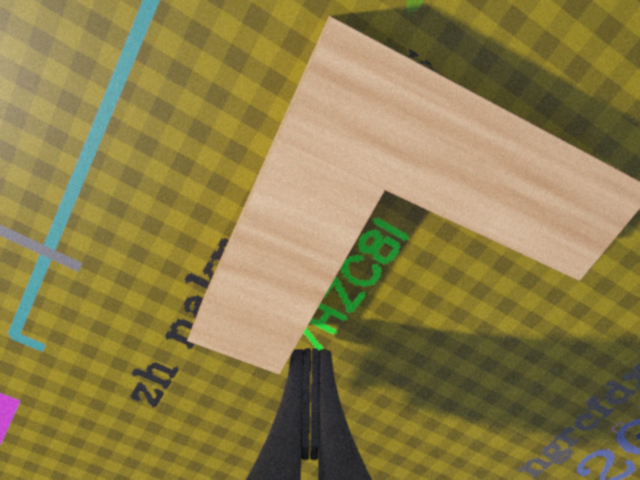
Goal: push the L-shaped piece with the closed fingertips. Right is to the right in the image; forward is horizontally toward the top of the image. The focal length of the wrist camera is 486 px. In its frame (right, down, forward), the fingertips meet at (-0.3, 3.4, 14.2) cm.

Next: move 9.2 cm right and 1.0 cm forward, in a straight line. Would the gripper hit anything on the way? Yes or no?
No

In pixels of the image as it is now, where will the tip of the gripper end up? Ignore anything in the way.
(635, 325)
